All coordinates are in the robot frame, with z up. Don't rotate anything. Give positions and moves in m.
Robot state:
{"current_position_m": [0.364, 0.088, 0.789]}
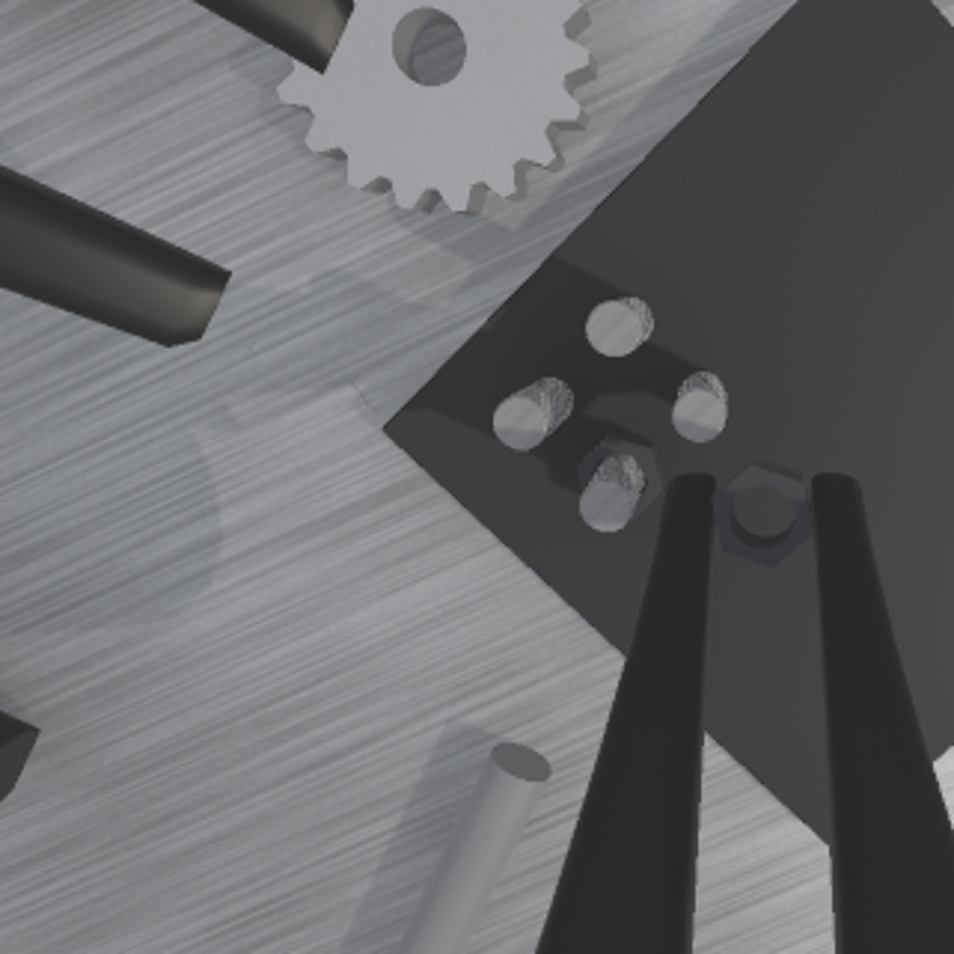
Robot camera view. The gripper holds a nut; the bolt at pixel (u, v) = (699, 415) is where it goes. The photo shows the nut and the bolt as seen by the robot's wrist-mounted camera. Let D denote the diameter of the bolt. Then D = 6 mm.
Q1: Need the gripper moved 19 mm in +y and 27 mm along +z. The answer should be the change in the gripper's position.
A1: [0.000, 0.019, 0.027]
